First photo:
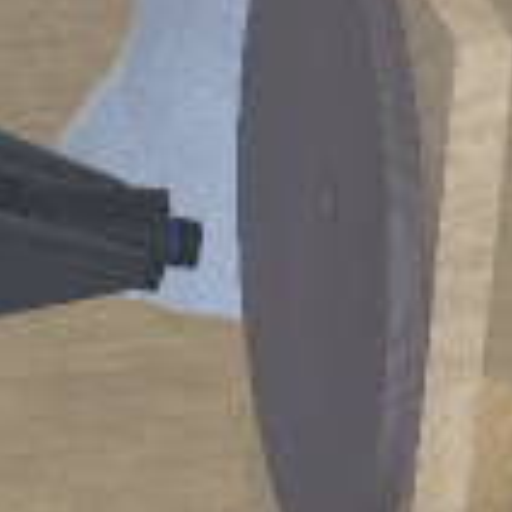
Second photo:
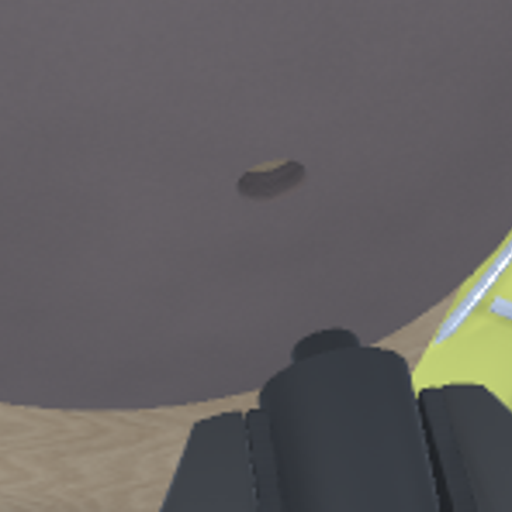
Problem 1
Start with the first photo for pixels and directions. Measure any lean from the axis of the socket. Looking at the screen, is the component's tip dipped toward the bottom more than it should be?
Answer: Yes
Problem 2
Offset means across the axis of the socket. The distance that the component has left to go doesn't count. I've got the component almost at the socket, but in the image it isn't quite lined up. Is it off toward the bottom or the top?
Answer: bottom
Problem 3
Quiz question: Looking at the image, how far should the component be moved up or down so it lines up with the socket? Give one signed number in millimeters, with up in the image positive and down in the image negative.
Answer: +6.1 mm
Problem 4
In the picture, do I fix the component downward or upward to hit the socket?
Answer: Fix it upward in the picture.
